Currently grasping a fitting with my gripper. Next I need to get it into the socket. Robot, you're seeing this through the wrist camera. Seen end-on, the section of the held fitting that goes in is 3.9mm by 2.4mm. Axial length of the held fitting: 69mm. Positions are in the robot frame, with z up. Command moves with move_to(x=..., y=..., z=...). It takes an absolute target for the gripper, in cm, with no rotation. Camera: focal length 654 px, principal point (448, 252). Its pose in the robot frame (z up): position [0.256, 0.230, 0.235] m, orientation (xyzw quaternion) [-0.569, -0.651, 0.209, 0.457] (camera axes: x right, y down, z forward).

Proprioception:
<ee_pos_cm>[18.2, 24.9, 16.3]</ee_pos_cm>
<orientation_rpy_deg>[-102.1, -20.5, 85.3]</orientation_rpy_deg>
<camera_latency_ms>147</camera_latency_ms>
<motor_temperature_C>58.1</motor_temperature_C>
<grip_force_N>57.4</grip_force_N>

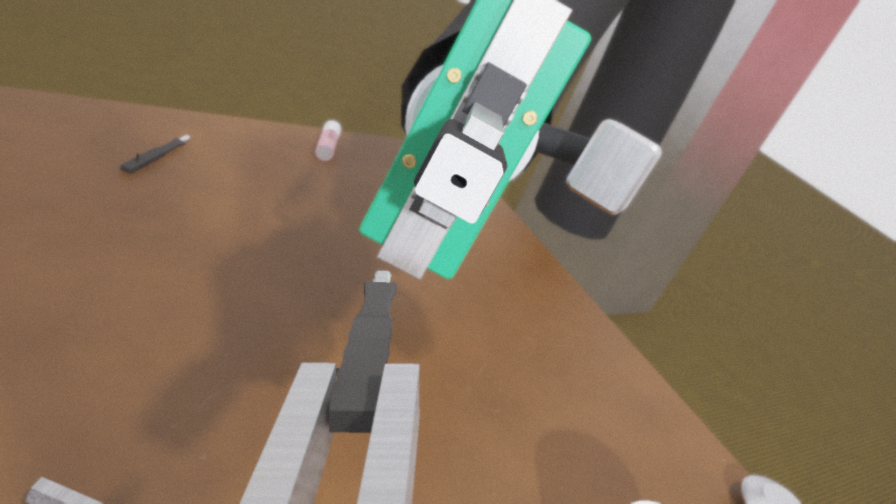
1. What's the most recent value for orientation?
[-102.1, -20.5, 85.3]
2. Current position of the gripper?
[18.2, 24.9, 16.3]
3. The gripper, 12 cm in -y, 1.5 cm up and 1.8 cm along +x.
move_to(x=20.0, y=12.9, z=17.8)
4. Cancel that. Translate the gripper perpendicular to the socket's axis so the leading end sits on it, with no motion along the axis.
move_to(x=17.8, y=25.9, z=18.9)
